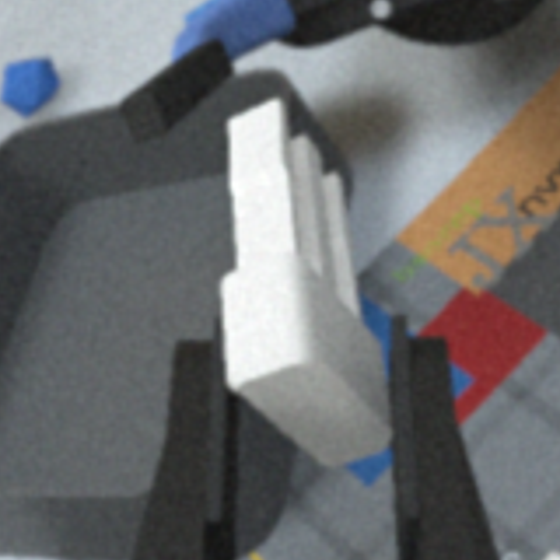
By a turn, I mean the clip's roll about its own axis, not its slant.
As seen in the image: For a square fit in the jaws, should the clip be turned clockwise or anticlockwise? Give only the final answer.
Clockwise
